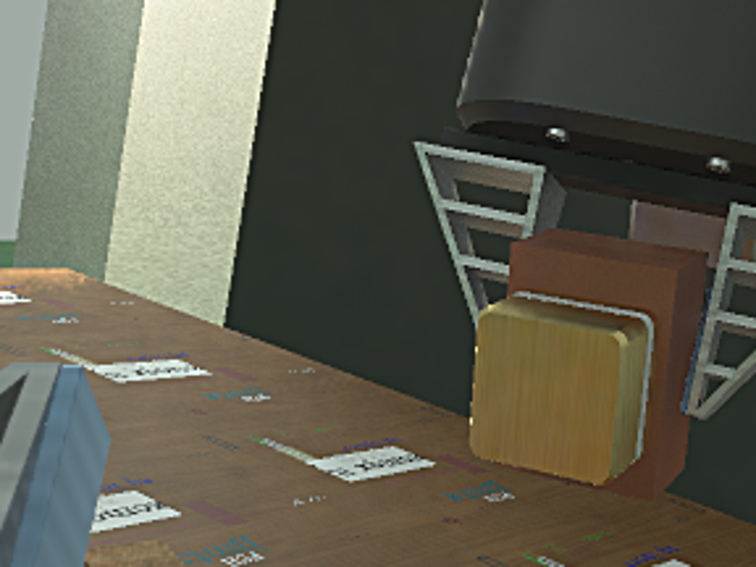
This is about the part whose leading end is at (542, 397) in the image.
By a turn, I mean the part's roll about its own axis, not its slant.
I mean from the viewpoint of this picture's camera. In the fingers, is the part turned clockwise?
no
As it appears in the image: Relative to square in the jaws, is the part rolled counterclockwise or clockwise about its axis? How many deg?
counterclockwise, 4°
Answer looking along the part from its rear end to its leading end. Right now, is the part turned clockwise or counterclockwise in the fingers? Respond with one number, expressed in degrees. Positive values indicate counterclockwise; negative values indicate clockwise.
-4
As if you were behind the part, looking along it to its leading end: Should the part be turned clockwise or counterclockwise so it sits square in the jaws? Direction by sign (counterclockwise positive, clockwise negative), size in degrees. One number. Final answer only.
4
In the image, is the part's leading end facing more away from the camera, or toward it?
toward
